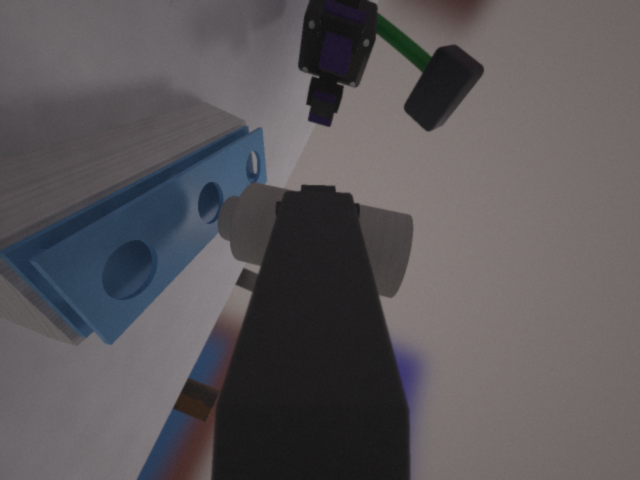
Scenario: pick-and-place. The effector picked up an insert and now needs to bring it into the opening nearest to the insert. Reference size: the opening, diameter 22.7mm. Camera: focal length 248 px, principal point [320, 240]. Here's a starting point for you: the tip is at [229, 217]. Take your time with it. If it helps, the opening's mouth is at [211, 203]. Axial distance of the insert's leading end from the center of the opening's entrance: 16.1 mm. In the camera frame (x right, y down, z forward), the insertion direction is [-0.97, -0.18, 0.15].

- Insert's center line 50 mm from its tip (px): [327, 239]
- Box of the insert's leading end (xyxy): [217, 196, 239, 238]
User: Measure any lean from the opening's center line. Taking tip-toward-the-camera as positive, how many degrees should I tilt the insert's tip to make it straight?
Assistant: -2 degrees
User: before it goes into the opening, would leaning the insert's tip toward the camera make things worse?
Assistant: yes
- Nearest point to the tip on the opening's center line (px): [239, 207]
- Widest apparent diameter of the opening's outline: 42 px
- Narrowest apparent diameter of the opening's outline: 25 px
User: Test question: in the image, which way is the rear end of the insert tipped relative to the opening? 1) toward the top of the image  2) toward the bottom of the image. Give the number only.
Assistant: 2
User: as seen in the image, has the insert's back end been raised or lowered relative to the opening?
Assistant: it's been lowered.
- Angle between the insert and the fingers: 77 degrees
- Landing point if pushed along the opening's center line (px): [200, 212]
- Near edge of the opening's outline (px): [198, 200]
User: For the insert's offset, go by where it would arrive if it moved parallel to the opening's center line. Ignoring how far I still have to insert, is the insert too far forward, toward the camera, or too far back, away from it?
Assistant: It's too far forward.
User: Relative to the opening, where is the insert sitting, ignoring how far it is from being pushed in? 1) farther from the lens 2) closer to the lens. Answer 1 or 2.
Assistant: 2
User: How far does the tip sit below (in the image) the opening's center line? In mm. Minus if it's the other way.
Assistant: 5.8
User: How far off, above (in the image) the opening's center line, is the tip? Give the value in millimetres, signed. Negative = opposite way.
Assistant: -5.8
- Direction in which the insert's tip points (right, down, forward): [-0.97, -0.22, 0.11]
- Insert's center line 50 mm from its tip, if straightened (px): [328, 235]
